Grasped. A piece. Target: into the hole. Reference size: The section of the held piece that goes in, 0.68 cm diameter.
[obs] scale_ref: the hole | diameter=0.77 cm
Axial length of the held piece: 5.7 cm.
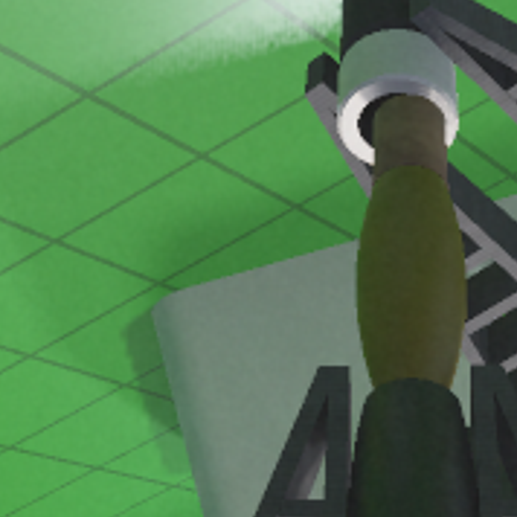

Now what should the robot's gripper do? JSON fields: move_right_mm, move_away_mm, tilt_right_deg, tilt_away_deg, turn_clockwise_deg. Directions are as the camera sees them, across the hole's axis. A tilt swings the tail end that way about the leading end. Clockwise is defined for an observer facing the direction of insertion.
{"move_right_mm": -1.1, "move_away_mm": 2.3, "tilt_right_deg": 0, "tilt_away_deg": -3, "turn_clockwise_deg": 0}
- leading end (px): [409, 120]
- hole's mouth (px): [397, 124]
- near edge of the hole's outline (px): [397, 92]
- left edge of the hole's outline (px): [357, 124]
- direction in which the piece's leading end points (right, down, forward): [0.04, -0.60, 0.80]
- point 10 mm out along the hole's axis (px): [398, 194]
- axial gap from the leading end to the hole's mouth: 2.2 mm
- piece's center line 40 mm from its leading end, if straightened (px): [415, 464]
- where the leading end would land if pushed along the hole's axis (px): [409, 105]
